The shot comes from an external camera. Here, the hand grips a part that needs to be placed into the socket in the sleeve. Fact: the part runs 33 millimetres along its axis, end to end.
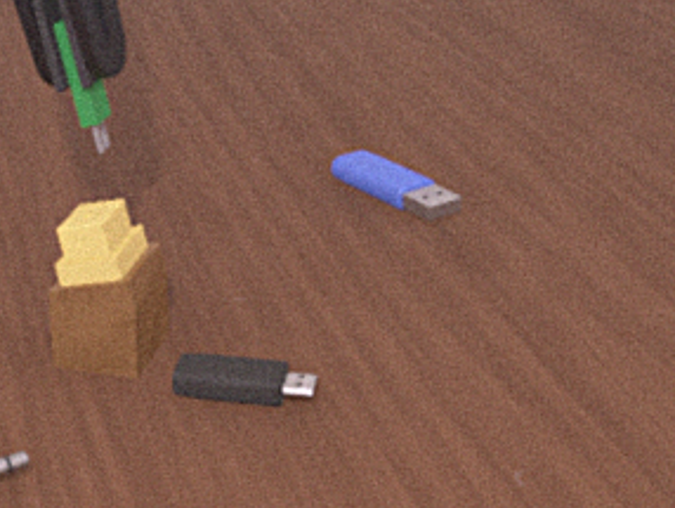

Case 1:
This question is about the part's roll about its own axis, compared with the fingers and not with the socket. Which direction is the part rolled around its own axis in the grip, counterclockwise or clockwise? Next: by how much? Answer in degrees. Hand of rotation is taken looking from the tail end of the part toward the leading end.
Hard to tell from this view: somewhere between 25° clockwise and 33° counterclockwise. I'd look again from closer, or from another side.

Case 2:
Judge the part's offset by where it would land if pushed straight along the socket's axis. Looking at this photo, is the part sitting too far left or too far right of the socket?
It's sitting too far right.

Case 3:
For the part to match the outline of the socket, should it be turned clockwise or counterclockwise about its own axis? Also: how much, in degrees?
Unclear from this view: somewhere between 33° clockwise and 25° counterclockwise. A closer look or another angle would help.

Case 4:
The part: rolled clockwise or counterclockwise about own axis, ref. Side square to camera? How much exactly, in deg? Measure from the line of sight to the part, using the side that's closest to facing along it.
Can't tell exactly from this view: probably between 72° clockwise and 14° clockwise. I'd look again from closer, or from another side.

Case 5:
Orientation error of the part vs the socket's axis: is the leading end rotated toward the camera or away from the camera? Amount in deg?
Hard to tell from this view: probably between 6° toward and 23° away. A closer look or another angle would help.
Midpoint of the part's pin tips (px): (104, 149)
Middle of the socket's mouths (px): (90, 213)
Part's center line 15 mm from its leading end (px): (88, 90)
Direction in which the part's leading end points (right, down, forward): [0.26, 0.94, 0.22]
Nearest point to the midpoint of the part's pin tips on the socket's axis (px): (75, 159)
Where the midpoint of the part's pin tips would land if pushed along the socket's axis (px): (119, 203)
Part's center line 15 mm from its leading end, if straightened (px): (88, 90)
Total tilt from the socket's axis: 0°
